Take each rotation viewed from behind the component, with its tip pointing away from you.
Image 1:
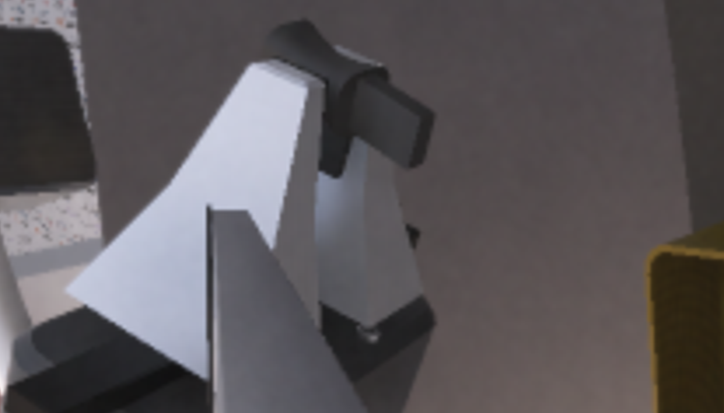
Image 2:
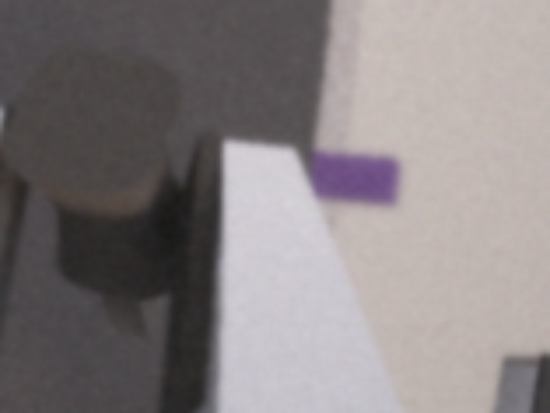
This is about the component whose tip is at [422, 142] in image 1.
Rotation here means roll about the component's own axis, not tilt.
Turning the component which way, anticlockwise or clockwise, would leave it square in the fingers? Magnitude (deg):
11 degrees anticlockwise
